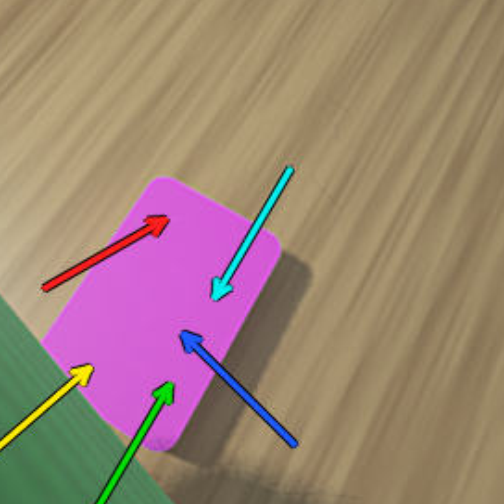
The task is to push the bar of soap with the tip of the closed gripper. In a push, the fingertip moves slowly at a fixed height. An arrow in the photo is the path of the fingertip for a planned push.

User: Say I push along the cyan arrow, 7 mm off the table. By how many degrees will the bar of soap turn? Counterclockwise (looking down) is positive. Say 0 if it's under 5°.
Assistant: -9

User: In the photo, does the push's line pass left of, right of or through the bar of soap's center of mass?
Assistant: Right of it

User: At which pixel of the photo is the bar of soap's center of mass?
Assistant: (161, 308)

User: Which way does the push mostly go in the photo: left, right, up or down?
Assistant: down
